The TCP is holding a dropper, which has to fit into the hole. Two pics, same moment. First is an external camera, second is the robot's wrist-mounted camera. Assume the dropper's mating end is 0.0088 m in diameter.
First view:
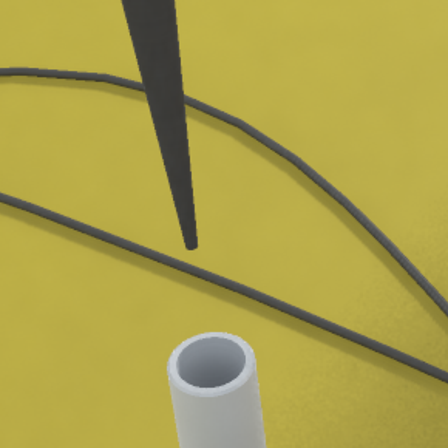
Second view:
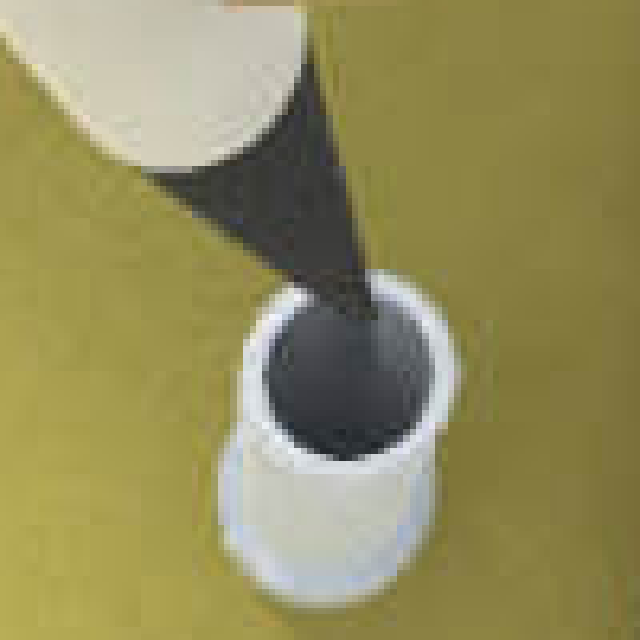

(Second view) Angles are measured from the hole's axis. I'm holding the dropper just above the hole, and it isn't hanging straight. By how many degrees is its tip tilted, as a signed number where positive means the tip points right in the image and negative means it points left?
9°
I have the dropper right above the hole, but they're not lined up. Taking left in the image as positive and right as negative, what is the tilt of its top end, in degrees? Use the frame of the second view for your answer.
9°
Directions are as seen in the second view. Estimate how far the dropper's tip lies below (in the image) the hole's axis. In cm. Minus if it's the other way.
0.03
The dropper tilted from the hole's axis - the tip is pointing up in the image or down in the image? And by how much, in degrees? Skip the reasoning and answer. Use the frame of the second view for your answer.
0 deg
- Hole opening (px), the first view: (210, 362)
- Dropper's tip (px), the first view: (191, 246)
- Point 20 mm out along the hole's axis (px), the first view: (196, 263)
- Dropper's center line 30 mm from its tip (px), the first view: (159, 61)
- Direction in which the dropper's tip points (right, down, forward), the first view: [0.09, 0.86, 0.50]
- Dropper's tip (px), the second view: (361, 313)
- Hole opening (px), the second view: (348, 375)
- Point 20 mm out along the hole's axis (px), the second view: (359, 318)
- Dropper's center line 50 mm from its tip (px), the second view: (204, 79)
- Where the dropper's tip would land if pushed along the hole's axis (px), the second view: (347, 381)
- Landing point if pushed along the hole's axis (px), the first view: (208, 362)
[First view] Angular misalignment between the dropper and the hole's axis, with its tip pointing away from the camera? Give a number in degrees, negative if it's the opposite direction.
-9
